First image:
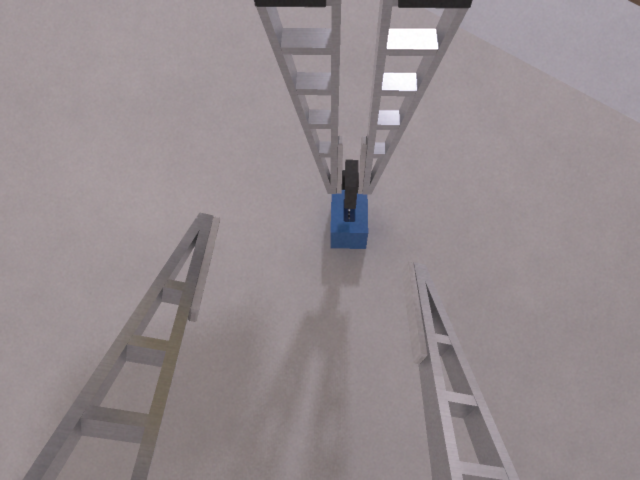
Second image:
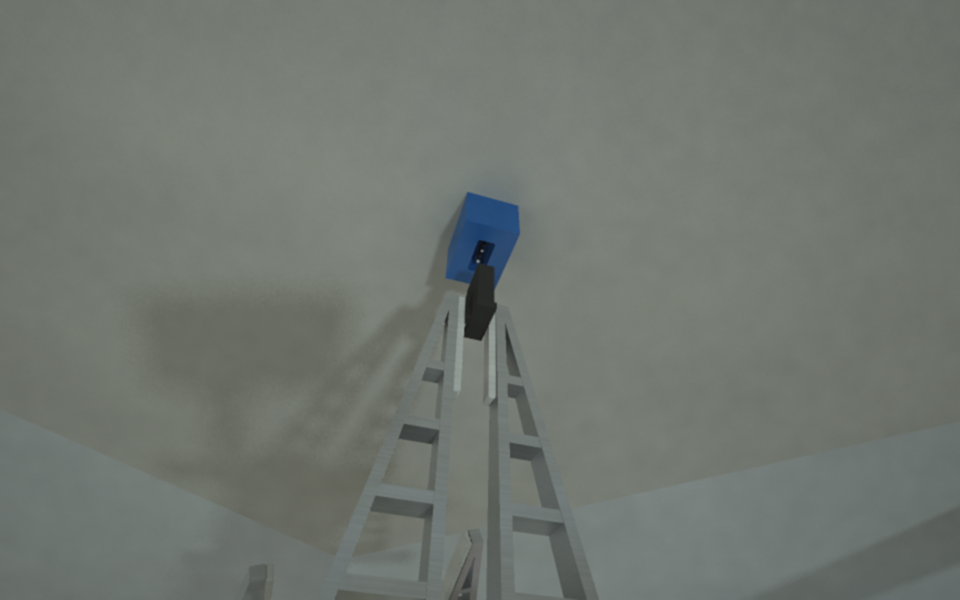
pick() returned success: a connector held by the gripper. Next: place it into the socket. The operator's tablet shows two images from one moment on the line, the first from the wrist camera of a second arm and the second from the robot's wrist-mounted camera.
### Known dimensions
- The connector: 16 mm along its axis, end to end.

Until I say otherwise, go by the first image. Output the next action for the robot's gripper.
It's lined up and straight, so guide it straight in.
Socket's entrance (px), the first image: (349, 210)
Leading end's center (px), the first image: (350, 197)
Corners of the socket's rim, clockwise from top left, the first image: (343, 198), (355, 198), (355, 221), (343, 221)
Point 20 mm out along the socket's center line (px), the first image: (351, 181)
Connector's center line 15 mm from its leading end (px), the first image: (351, 174)
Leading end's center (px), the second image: (480, 278)
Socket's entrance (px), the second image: (481, 257)
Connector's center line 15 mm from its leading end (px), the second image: (479, 319)
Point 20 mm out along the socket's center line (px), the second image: (479, 307)
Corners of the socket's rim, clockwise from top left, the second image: (478, 239), (495, 243), (483, 273), (466, 269)
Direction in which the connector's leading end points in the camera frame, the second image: [0.02, -0.70, 0.71]
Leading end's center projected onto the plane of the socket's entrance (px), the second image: (481, 257)
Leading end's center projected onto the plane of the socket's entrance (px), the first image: (349, 210)

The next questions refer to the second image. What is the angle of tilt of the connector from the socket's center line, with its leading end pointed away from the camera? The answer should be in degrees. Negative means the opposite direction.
0
